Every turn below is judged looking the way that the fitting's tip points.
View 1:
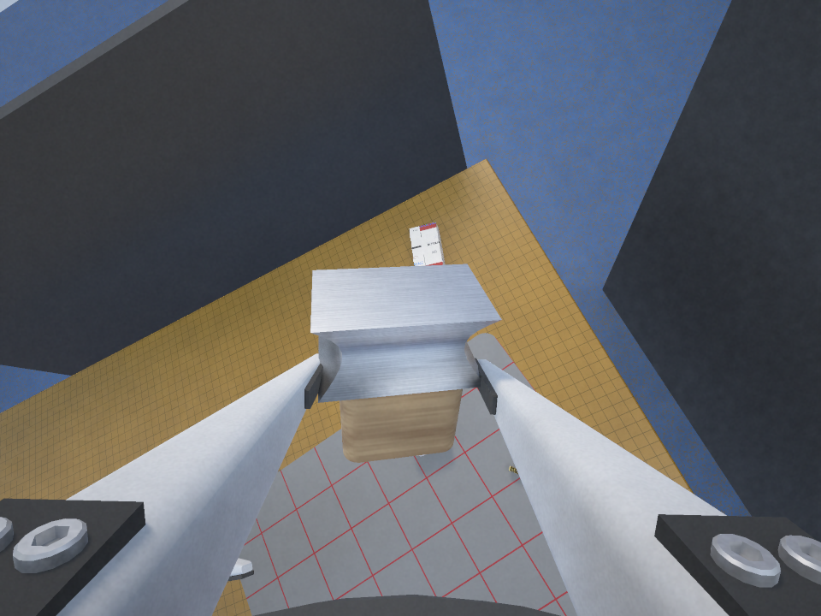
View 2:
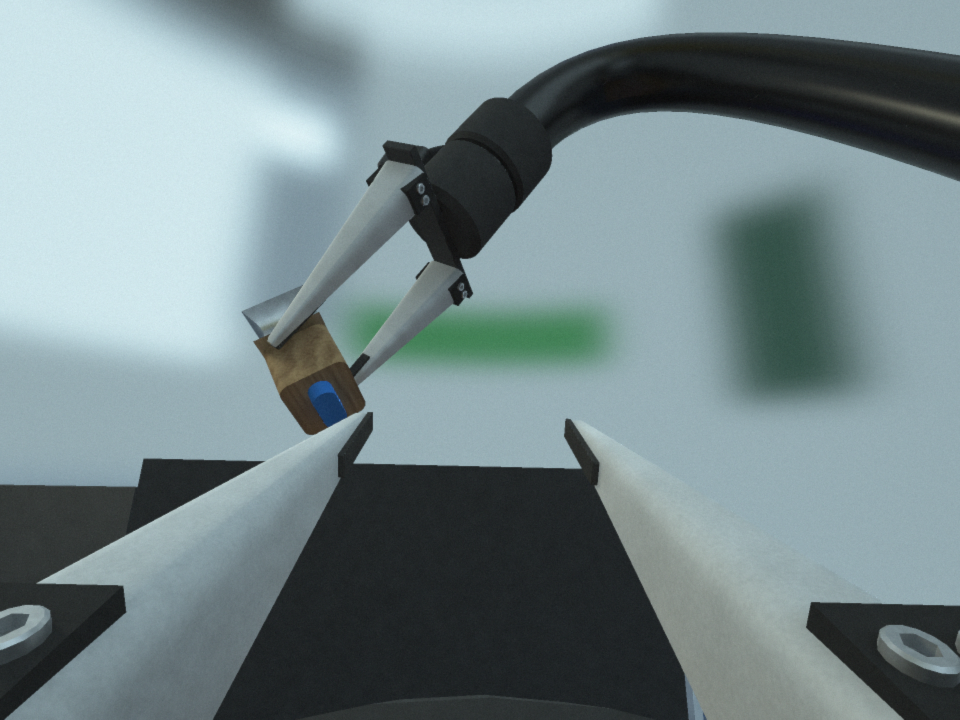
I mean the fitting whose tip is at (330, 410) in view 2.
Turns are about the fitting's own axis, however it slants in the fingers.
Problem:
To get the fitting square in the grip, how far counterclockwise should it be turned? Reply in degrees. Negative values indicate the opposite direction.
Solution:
-10

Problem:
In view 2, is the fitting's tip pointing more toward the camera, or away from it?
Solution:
Toward
